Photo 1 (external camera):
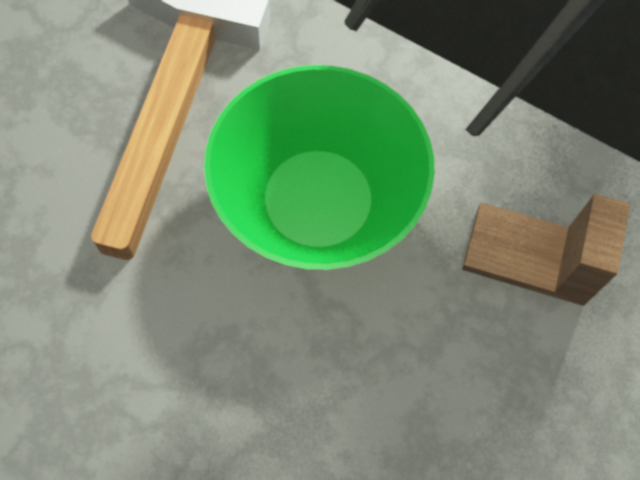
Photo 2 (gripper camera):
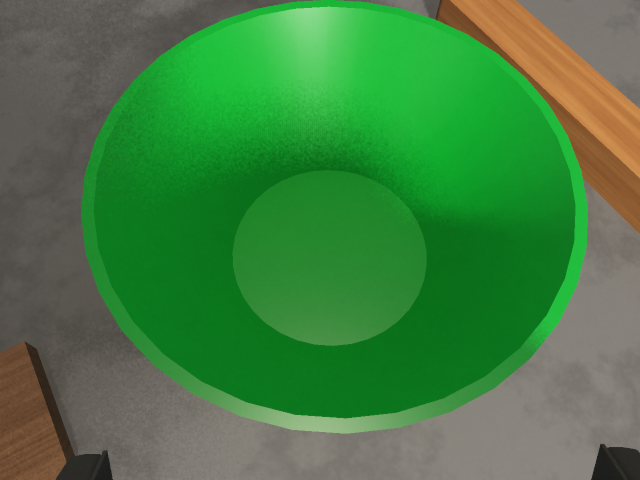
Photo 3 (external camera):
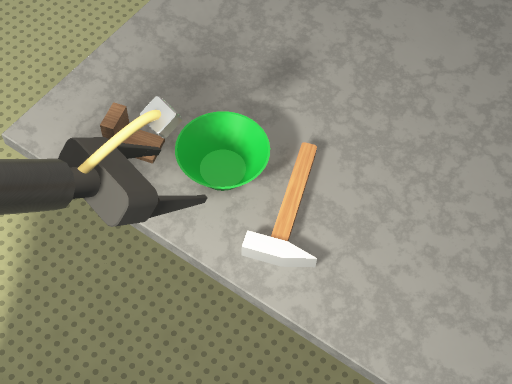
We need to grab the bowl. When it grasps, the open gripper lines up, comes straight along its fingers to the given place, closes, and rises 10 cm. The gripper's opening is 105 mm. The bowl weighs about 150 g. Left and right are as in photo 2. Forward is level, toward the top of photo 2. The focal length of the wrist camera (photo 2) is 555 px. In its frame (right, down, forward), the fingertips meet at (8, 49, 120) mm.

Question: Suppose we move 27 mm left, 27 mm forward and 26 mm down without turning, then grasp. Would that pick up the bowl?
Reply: No.

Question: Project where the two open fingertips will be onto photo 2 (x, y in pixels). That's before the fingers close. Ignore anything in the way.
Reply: (61, 371) and (437, 367)
